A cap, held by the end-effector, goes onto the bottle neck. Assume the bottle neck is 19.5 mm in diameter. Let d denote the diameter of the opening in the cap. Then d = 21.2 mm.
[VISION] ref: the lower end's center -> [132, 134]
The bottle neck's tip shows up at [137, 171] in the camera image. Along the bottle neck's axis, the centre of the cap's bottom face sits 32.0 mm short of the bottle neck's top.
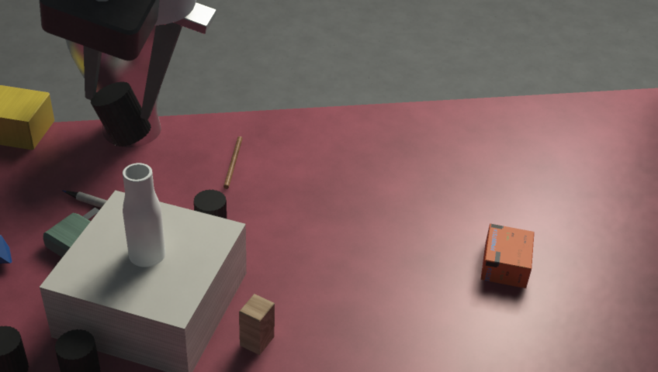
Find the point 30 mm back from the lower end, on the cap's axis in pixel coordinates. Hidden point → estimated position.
[111, 95]
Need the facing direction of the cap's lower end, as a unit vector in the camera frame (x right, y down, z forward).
[0.30, 0.76, 0.57]
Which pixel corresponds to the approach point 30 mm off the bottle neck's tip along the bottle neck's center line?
[133, 136]
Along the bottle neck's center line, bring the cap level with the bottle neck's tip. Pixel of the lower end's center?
[136, 172]
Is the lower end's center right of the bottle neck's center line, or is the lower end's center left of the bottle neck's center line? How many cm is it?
Left, 0.05 cm
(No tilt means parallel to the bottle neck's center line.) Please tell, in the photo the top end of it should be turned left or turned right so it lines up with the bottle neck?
right
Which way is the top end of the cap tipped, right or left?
It's tipped left.
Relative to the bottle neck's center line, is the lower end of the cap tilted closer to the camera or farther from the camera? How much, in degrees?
Closer, 8.4°
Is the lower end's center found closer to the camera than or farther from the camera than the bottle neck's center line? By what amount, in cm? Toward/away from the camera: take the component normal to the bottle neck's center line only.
Closer, 0.02 cm
